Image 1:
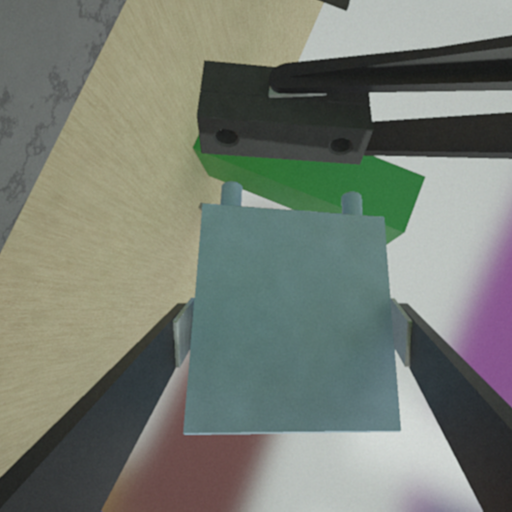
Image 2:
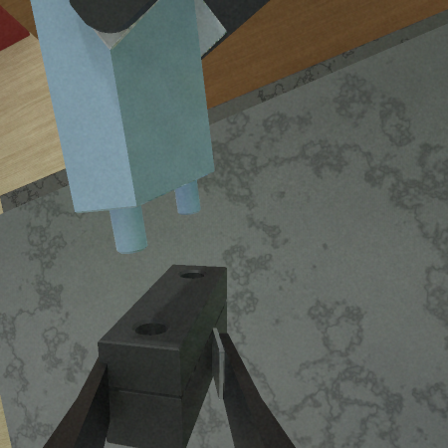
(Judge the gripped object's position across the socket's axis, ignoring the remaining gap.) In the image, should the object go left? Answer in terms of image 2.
No

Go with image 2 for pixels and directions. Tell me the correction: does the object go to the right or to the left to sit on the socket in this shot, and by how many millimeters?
To the right, 2 millimeters

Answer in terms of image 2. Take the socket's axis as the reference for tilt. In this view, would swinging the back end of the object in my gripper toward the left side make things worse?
Yes

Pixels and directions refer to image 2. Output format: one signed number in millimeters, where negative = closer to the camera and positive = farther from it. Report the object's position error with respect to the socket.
-3

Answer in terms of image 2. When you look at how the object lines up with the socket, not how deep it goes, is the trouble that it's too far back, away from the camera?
No
